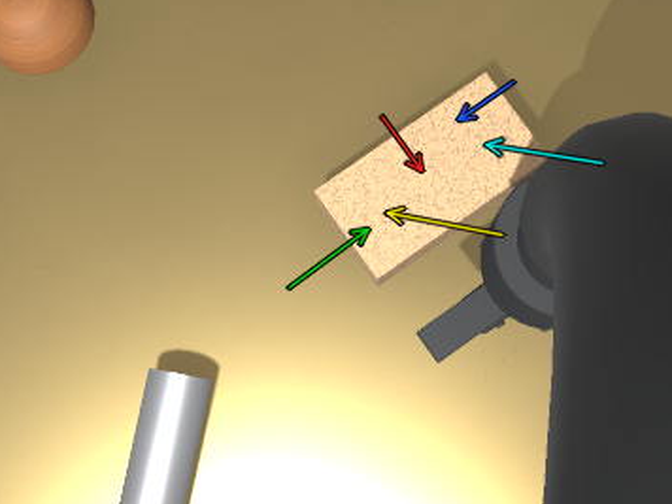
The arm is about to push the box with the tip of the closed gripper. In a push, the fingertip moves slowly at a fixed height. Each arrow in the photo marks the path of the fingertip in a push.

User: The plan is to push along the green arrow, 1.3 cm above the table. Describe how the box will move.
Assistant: It slides along with almost no turn.
